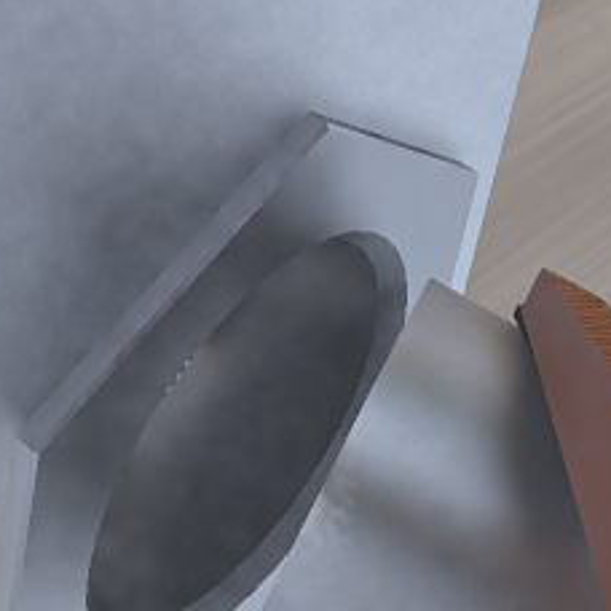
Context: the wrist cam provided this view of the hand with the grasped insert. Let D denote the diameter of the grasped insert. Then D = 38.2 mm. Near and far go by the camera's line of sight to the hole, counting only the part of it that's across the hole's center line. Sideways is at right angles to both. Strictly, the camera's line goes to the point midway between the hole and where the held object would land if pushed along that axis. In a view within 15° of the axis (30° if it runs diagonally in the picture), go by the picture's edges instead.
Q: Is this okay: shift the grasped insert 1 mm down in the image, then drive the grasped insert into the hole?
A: Not yet. Tilt the grasped insert's back end 7° down in the image and 20° toward the camera, pivoting on its leading end. Then make that move, and push it straight in.
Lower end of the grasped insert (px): x=331, y=476
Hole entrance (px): x=262, y=444
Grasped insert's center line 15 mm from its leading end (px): x=485, y=570
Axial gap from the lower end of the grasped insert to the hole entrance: 7 mm
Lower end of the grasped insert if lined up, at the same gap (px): x=321, y=491
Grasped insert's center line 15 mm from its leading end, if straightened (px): x=471, y=586
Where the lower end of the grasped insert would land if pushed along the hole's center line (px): x=271, y=429
